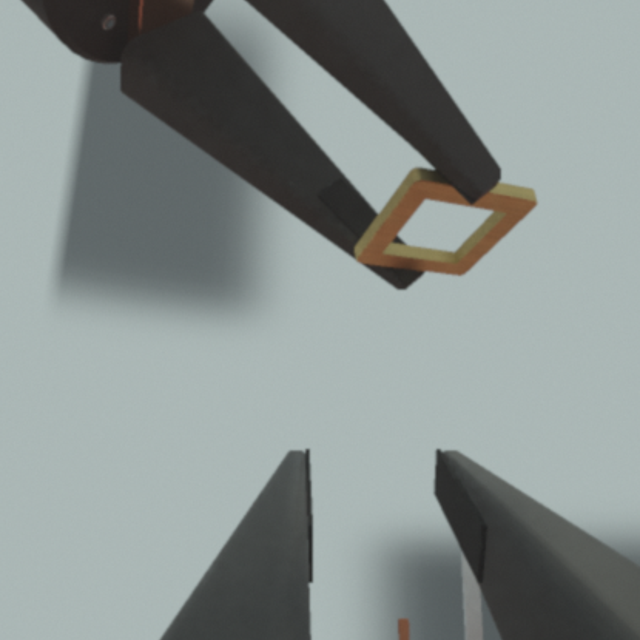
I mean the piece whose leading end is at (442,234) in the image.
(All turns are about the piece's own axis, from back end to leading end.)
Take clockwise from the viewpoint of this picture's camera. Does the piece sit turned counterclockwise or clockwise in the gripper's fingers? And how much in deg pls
Clockwise, 4.0°
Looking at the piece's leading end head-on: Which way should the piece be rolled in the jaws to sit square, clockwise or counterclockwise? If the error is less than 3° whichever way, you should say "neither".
Counterclockwise
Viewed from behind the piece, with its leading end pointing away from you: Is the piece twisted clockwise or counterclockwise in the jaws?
Counterclockwise
